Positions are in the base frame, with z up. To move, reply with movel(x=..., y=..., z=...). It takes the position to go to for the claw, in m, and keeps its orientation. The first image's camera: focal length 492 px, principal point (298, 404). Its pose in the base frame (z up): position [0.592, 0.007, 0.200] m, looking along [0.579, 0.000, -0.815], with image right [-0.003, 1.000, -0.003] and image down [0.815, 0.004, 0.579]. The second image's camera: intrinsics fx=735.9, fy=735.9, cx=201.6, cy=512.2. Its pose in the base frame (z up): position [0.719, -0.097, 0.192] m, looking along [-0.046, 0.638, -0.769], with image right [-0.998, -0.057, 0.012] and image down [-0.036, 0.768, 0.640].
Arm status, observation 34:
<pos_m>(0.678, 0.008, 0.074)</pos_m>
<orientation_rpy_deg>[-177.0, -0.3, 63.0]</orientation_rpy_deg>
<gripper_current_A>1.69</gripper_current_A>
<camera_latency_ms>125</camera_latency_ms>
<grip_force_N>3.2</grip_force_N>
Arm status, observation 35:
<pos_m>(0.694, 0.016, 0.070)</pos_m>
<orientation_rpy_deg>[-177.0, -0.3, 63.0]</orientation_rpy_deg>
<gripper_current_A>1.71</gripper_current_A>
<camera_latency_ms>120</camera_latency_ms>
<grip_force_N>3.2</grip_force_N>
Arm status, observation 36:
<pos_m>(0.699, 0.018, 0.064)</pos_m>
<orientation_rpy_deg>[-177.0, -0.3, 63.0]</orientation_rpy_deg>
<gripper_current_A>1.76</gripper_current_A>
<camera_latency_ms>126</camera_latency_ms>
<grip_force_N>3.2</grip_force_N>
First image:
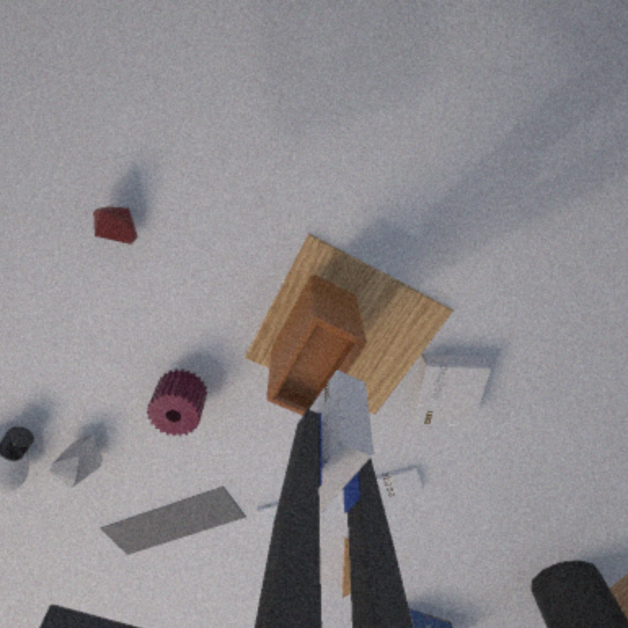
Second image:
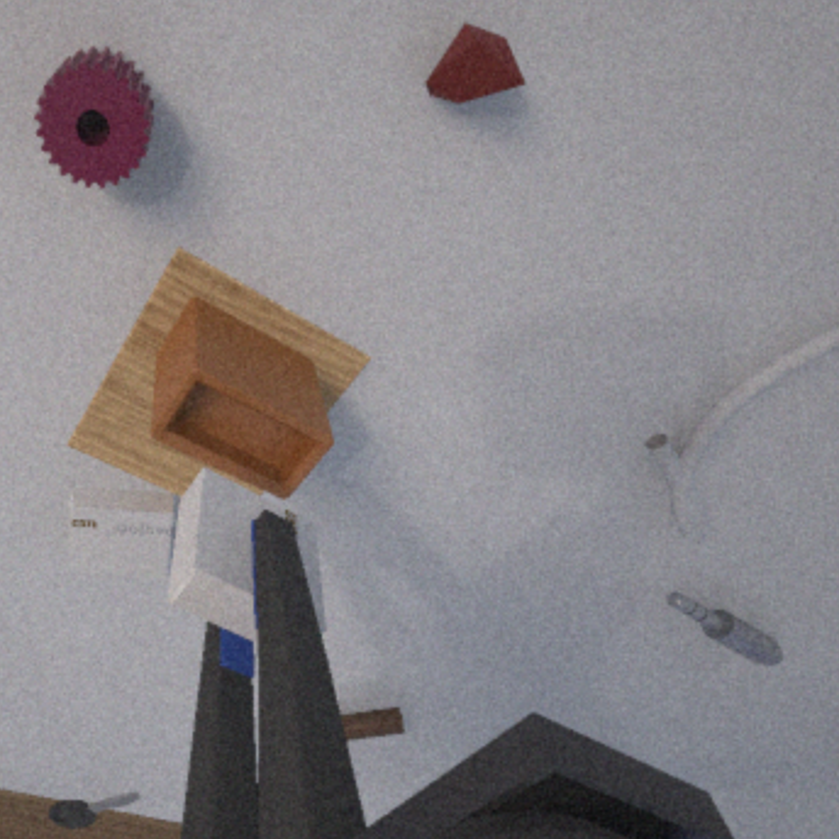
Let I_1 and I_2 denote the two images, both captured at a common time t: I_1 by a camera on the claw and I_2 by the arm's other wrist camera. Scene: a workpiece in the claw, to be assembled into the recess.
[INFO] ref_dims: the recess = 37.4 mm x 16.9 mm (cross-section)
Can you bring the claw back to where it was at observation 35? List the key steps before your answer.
Now at (0.699, 0.018, 0.064)
Move by (-0.005, -0.002, 0.006)
x: 0.699 - 0.005 = 0.694
y: 0.018 - 0.002 = 0.016
z: 0.064 + 0.006 = 0.070
Answer: movel(x=0.694, y=0.016, z=0.070)
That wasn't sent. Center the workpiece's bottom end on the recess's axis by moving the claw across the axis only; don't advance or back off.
movel(x=0.699, y=0.013, z=0.064)
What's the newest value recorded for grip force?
3.2 N
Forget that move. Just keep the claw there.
movel(x=0.699, y=0.018, z=0.064)
